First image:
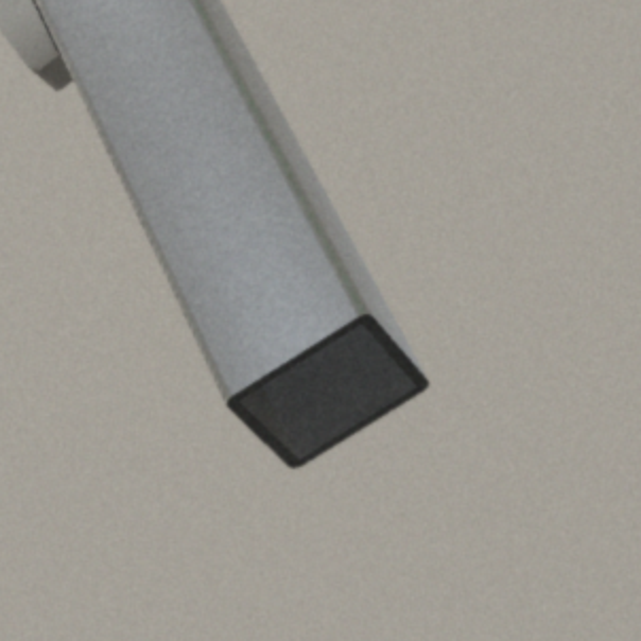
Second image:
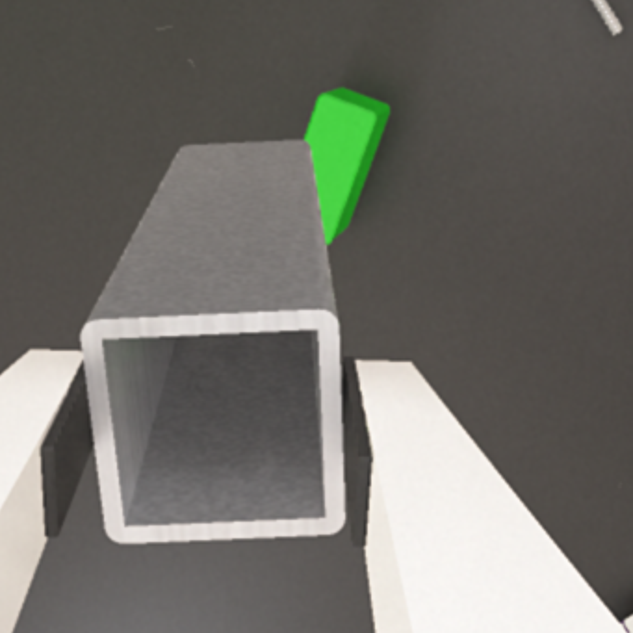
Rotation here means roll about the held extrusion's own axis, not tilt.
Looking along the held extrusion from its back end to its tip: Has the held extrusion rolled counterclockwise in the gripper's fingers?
yes
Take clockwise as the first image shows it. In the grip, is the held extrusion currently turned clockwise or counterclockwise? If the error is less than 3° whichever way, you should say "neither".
clockwise
